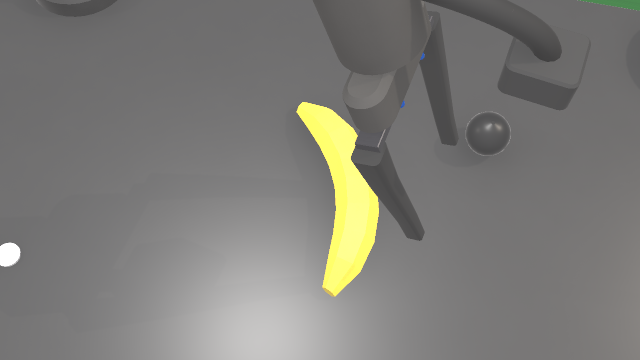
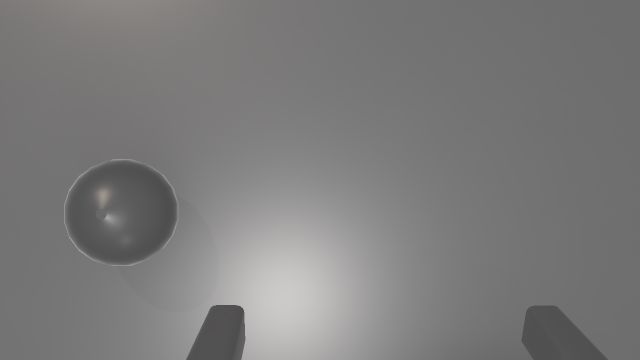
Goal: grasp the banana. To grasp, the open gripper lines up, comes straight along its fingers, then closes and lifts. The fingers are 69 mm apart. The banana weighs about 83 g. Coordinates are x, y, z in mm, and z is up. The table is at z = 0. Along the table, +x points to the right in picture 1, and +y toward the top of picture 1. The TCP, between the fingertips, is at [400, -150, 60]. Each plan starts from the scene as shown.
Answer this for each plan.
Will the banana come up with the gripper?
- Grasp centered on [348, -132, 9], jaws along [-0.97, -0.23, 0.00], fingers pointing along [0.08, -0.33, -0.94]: Yes.
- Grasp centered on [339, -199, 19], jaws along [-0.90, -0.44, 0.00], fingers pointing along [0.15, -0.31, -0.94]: No.
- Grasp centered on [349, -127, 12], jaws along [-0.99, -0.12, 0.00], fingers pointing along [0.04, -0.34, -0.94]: Yes.
